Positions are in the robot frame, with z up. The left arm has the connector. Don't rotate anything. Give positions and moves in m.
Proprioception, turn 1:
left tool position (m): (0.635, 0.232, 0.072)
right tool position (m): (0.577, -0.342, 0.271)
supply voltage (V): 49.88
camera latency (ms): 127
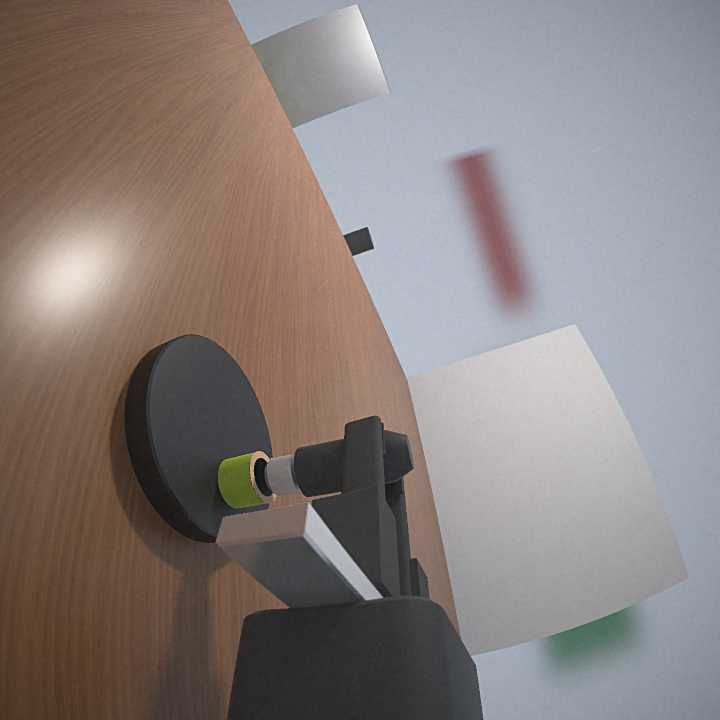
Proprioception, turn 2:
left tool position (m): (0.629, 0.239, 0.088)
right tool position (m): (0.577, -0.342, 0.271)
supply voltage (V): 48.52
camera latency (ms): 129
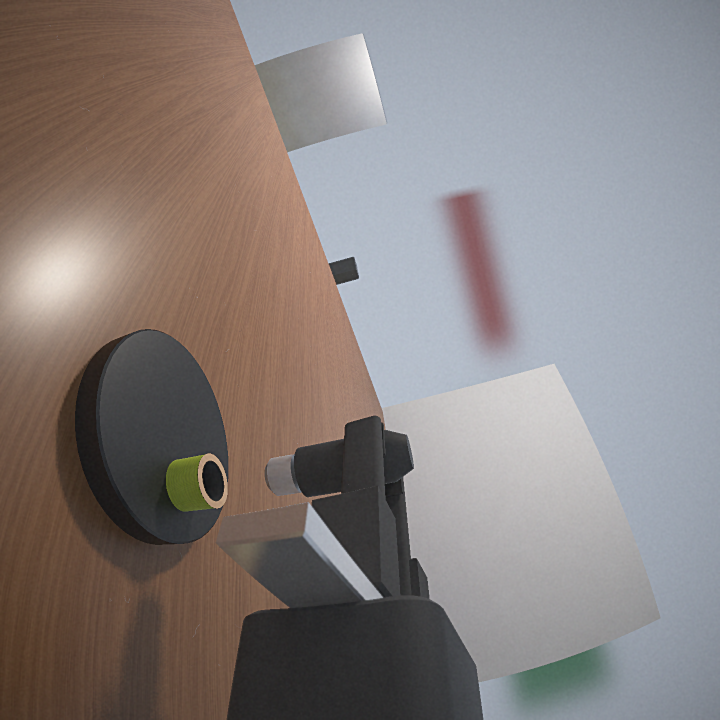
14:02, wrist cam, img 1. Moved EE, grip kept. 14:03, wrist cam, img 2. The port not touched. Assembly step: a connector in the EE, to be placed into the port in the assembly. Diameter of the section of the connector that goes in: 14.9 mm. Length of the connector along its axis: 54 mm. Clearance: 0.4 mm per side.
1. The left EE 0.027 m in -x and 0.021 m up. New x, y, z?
(0.602, 0.239, 0.109)
